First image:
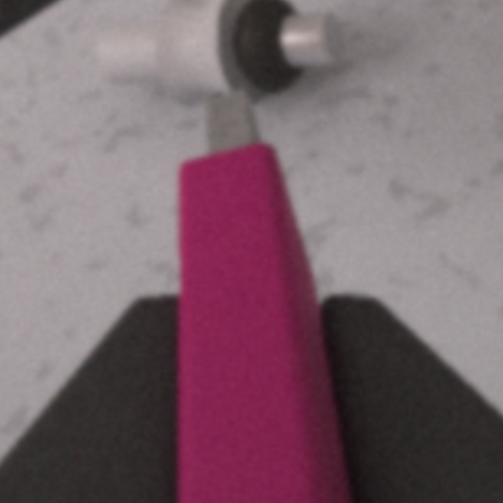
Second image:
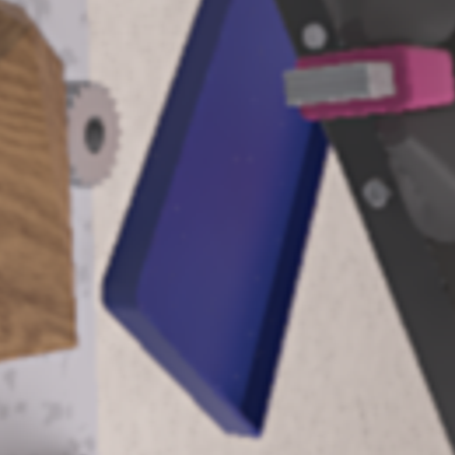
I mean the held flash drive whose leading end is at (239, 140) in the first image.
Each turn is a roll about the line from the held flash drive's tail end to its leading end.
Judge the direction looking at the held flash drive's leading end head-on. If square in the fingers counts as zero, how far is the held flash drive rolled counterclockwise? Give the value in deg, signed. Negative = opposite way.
-16
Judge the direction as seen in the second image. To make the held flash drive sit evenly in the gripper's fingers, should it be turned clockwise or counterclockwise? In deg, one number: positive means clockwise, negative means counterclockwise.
-16
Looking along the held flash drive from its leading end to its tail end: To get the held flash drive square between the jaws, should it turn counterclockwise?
Yes
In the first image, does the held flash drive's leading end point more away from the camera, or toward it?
Away
